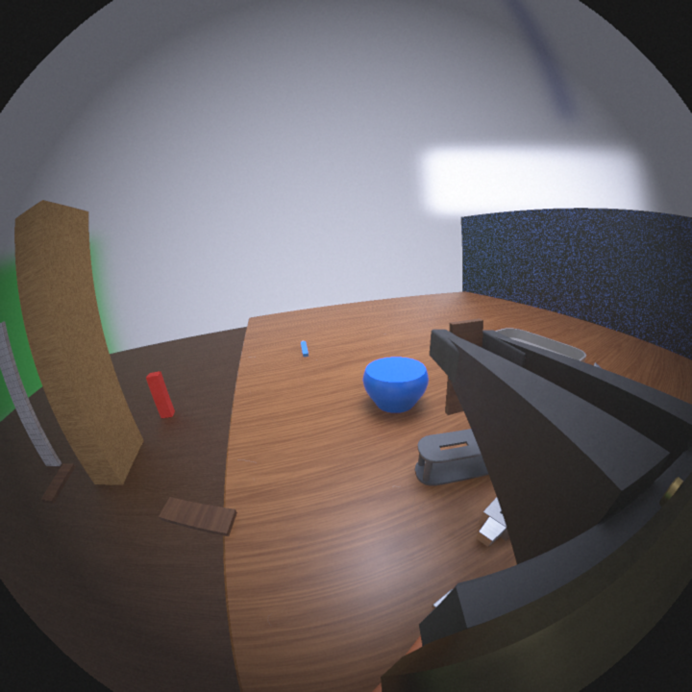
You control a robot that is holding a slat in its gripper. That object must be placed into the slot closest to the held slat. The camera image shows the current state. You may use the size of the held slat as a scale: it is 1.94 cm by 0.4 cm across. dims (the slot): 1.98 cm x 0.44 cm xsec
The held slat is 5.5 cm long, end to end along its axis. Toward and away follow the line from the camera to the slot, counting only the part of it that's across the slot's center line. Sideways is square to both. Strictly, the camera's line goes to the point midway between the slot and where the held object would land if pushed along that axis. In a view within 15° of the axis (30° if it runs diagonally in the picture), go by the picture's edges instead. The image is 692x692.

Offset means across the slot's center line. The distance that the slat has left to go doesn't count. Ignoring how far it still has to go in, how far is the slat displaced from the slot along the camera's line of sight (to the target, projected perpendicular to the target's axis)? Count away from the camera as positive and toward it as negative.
+2.2 mm
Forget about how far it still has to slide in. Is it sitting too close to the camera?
No
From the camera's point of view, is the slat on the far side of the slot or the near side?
The far side
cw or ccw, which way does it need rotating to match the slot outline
cw
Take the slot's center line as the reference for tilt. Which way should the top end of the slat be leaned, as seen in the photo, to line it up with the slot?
Right
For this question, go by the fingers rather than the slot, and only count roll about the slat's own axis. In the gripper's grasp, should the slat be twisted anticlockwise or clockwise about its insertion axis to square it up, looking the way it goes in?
Clockwise
